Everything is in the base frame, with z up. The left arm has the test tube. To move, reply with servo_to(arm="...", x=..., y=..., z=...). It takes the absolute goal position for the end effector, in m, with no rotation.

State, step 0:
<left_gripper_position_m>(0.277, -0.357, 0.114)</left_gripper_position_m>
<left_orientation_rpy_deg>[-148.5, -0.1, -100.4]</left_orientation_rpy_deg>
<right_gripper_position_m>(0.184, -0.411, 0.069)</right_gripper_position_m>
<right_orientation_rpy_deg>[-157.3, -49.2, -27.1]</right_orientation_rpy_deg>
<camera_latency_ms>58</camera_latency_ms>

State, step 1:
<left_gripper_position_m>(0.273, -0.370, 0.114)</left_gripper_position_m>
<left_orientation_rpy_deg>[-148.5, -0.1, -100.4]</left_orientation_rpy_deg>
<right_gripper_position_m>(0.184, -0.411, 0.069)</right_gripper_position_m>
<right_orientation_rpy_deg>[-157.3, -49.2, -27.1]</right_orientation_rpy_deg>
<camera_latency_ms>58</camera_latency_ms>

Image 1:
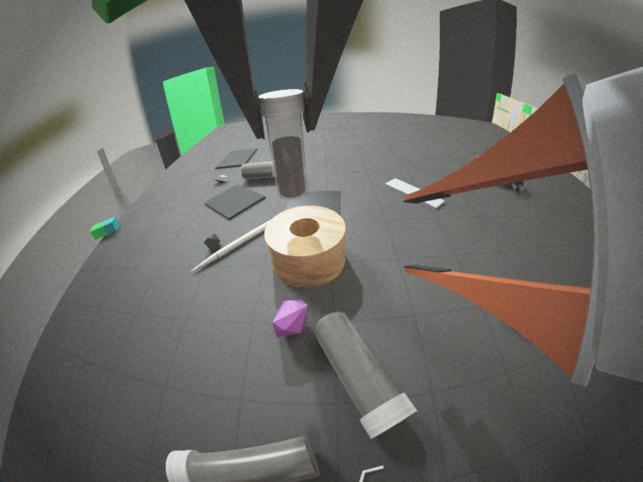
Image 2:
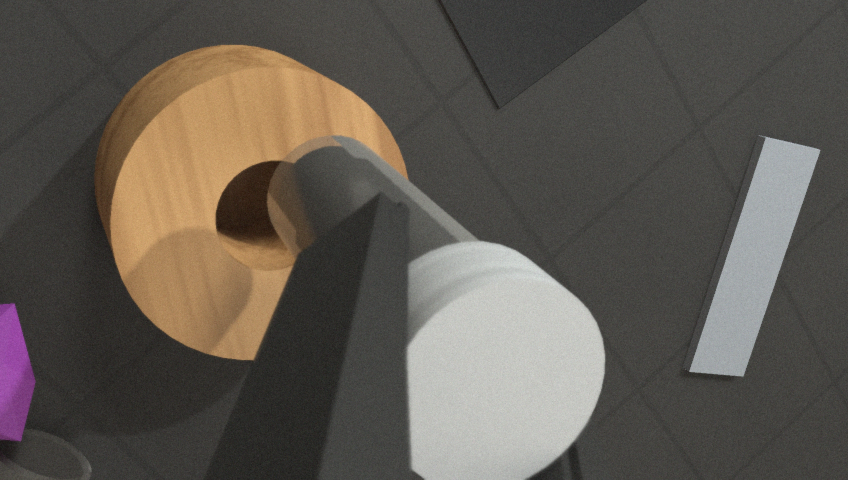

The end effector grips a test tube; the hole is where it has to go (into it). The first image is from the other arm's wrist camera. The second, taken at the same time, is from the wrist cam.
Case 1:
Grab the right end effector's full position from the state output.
(0.184, -0.411, 0.069)

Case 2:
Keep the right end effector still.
servo_to(arm="right", x=0.184, y=-0.411, z=0.069)
